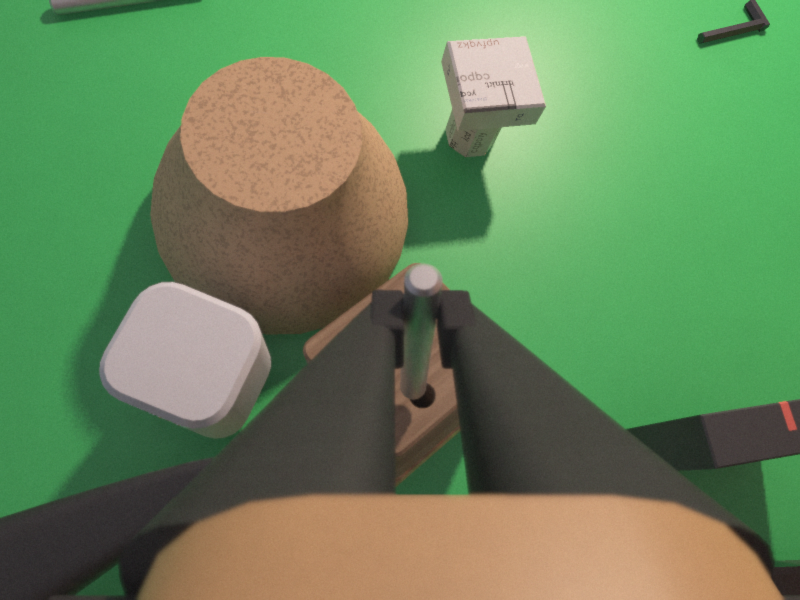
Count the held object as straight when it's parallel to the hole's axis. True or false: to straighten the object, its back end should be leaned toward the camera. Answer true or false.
true
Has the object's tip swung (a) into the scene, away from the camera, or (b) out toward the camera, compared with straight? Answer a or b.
b
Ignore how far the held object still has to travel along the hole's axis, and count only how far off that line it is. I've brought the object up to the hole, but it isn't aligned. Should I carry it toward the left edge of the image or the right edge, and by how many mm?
The right edge, 3 mm
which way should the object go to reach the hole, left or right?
right
